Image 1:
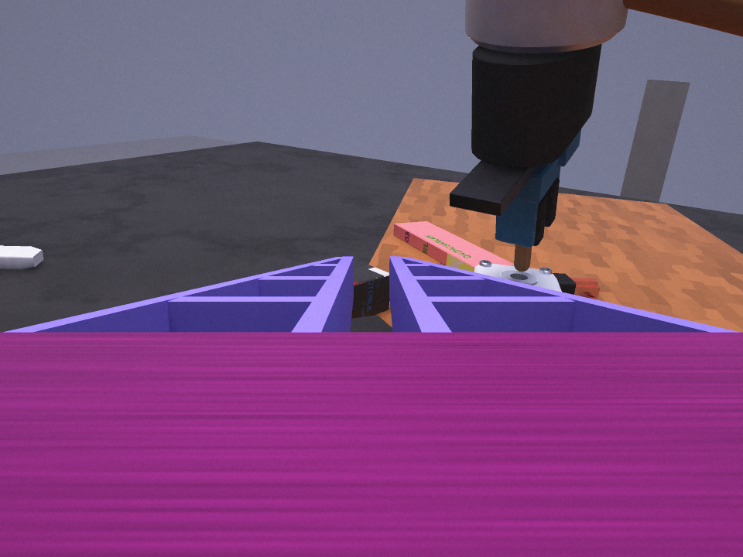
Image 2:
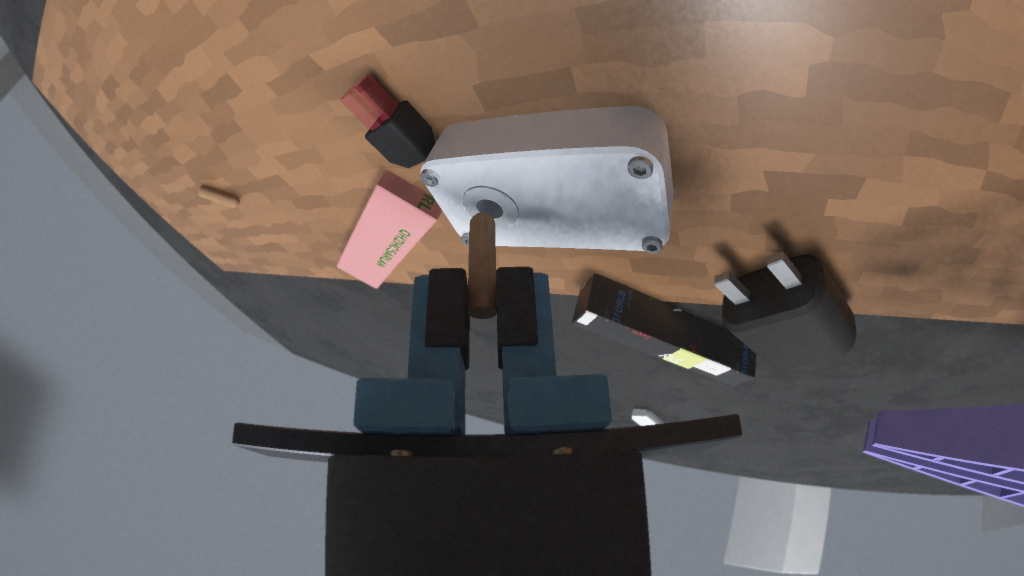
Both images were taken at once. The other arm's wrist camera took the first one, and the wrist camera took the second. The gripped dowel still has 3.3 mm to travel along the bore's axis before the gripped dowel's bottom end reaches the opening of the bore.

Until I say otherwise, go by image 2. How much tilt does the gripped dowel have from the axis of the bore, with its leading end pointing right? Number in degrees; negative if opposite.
-17.9

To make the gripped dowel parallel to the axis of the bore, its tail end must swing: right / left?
left
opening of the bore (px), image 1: [519, 276]
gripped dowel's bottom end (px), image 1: [521, 270]
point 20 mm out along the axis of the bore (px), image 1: [525, 238]
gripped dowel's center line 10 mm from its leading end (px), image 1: [522, 253]
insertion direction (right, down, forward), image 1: [-0.07, 0.93, 0.36]
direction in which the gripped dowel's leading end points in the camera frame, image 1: [0.10, 0.80, 0.60]
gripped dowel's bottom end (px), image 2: [482, 215]
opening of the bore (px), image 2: [489, 209]
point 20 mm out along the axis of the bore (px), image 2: [468, 260]
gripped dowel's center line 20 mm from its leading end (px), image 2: [482, 270]
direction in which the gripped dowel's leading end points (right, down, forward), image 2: [-0.03, -0.88, 0.48]
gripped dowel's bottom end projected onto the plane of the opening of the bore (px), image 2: [485, 207]
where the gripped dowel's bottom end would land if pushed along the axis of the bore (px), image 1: [520, 276]

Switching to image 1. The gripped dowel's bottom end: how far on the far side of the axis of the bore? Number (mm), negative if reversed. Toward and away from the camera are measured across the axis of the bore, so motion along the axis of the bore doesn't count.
+1.2
